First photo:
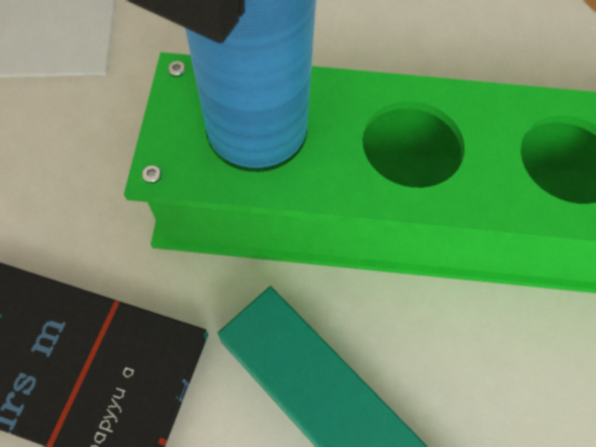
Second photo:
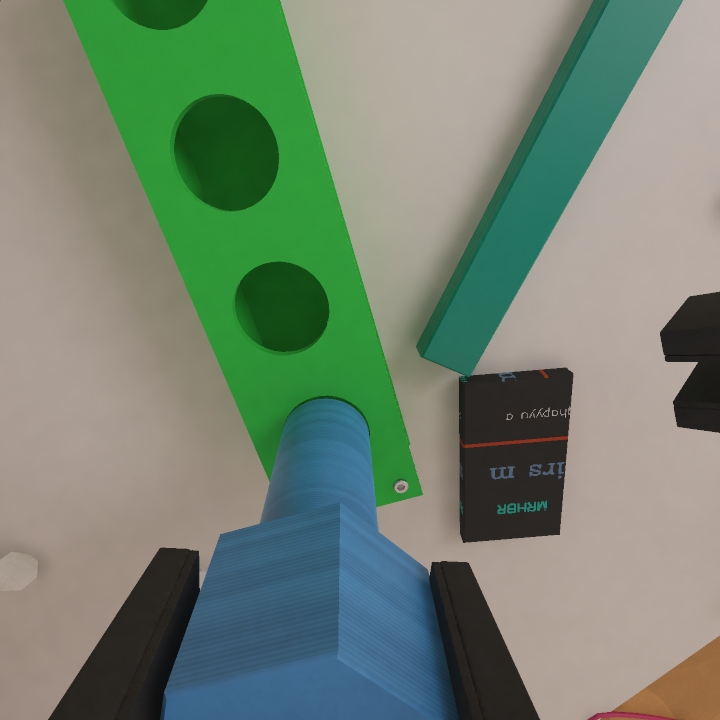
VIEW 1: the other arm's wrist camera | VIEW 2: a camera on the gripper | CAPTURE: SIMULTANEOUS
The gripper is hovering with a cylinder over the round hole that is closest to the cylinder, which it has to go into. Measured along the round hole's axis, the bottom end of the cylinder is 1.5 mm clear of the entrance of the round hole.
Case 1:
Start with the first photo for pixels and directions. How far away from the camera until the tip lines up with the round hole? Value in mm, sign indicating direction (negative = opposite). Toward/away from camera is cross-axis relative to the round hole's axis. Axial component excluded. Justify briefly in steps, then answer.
The first photo: tip at (256, 124), round hole at (256, 128)
The second photo: tip at (325, 438), round hole at (326, 435)
Let g be the gap along the axis, d the offset away from the first photo's camera, and s the offset to the right in the first photo
s ≈ 0.1 mm
In the first photo it looks 1.0 mm out along the axis: 0.57 g + 0.82 d = 1.0
In the second photo it looks -0.1 mm across the axis (right is positive): -0.85 d - 0.53 s = -0.1
Solving: g = 1.7 mm, d = 0.1 mm
Final answer: -0.1
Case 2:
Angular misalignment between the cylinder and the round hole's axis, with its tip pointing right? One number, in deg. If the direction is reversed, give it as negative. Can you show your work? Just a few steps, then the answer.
Tip at (256, 124)
30 mm back along its center line: (250, 32)
If it were straight, that would be at (250, 32)
The difference has a component of 0.2 px right
At about 5.25 px/mm, that's 0.2 / 5.25 = 0.0 mm
Its tail end leans asin(0.0 / 30) = 0° that way
Final answer: 0
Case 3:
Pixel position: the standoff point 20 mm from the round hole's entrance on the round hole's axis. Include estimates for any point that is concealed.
(253, 73)
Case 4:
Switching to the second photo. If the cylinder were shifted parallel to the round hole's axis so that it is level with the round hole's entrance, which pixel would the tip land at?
(326, 435)
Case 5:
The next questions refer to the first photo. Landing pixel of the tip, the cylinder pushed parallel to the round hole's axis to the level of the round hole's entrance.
(257, 127)
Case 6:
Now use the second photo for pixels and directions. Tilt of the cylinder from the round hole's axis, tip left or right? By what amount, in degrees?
0 deg
